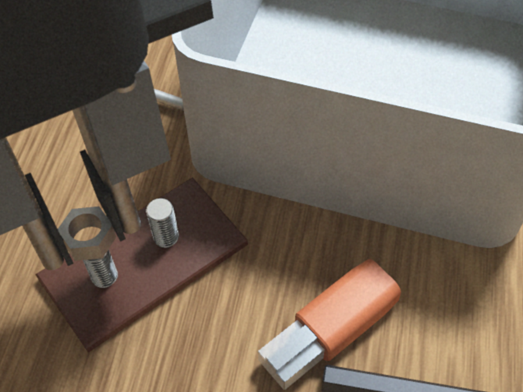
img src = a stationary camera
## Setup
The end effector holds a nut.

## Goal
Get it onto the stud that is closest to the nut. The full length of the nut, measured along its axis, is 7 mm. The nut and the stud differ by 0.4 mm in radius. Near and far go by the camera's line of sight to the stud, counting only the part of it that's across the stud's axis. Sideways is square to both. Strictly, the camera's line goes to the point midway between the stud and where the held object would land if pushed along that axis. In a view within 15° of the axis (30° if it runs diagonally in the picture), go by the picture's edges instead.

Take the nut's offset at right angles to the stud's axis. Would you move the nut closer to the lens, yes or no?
No
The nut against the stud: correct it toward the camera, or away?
away
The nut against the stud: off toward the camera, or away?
toward the camera
